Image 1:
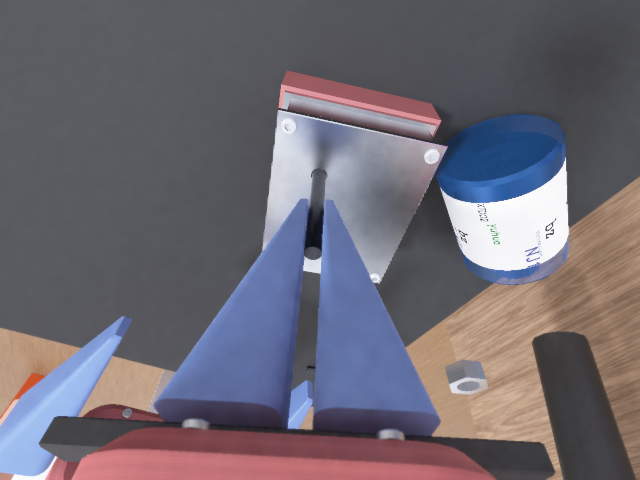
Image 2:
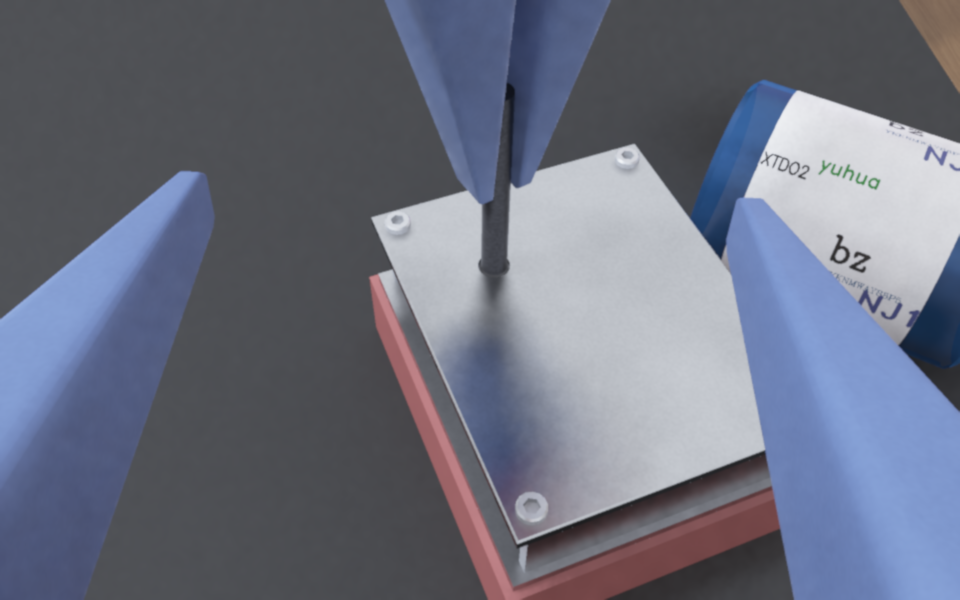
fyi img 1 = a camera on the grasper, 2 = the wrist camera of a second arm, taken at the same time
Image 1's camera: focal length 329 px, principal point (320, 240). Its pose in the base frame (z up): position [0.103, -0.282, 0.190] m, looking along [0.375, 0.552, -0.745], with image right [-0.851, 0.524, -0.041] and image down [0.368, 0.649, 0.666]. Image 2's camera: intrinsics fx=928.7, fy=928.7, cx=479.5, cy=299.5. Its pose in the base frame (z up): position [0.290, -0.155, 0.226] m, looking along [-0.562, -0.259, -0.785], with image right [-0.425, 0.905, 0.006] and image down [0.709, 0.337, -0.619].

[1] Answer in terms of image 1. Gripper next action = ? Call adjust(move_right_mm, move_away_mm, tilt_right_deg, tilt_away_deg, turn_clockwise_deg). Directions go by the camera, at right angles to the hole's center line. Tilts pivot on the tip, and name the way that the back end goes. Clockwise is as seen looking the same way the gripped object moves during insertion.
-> adjust(0.0, 0.0, 0, 0, 0)
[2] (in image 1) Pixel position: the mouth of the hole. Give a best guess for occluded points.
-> (319, 175)
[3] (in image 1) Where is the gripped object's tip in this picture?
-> (319, 175)
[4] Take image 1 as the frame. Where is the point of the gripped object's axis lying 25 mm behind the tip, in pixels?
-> (316, 205)
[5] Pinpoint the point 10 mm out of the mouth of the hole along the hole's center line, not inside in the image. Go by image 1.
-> (318, 186)
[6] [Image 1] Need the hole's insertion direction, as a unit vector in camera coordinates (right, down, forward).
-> [0.04, -0.67, 0.74]
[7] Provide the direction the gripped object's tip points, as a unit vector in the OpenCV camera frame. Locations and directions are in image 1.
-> [0.04, -0.67, 0.74]
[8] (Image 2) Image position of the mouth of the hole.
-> (494, 265)
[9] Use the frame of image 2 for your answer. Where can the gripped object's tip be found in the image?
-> (494, 265)
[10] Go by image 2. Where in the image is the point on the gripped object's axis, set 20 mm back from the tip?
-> (495, 209)
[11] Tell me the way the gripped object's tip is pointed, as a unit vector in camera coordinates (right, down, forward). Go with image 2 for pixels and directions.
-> [-0.01, 0.62, 0.79]
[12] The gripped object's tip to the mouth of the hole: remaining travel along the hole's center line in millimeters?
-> 0.1 mm
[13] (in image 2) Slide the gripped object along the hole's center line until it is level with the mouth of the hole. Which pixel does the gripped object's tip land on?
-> (494, 265)
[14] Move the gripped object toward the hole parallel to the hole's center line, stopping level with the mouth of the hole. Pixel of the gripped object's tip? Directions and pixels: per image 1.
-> (319, 175)
